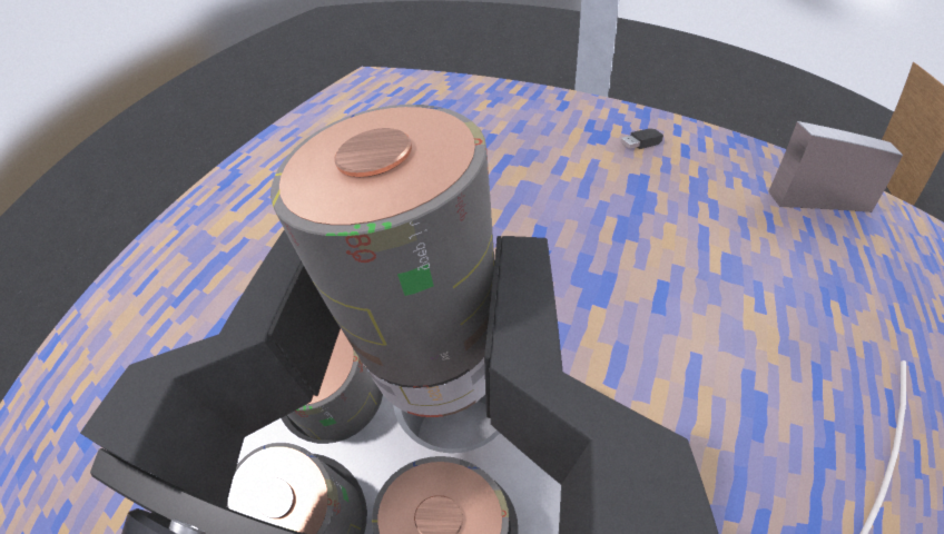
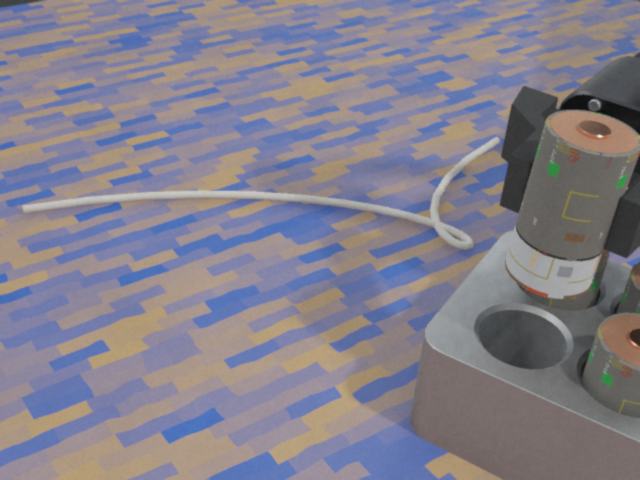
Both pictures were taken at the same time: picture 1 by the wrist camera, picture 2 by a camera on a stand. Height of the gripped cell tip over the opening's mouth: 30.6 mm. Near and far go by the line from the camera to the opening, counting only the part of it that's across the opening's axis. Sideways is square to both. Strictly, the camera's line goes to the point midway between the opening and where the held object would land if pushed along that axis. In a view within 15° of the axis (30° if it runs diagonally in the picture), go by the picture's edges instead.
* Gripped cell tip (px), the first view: (435, 357)
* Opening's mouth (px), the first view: (453, 395)
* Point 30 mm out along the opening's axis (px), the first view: (444, 346)
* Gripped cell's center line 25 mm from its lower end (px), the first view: (417, 300)
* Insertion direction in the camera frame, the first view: [0.04, 0.68, 0.73]
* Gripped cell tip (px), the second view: (547, 272)
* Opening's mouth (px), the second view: (523, 334)
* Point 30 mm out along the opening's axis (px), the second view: (538, 276)
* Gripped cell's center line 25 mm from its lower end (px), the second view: (565, 218)
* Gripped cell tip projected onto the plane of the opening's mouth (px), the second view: (531, 331)
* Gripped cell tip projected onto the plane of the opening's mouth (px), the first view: (446, 405)

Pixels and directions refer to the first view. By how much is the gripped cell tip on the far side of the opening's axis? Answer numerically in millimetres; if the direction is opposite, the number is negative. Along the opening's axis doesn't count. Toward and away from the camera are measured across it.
-3

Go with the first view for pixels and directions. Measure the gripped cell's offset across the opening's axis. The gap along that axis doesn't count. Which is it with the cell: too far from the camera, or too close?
Too close to the camera, 3 mm.

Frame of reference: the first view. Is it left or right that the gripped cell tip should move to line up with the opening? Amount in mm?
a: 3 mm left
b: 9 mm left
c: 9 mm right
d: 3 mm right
d

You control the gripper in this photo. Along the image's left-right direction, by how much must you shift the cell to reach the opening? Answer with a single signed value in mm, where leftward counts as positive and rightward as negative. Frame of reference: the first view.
-3 mm

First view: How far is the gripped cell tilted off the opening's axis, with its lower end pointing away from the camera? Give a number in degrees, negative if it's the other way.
+2

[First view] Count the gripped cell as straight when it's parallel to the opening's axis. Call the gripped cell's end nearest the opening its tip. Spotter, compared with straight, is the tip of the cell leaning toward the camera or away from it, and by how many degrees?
Away from the camera, 2°

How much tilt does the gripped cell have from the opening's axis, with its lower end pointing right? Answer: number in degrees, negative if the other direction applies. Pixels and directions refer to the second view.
-3

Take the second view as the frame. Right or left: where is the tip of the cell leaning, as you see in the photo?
left
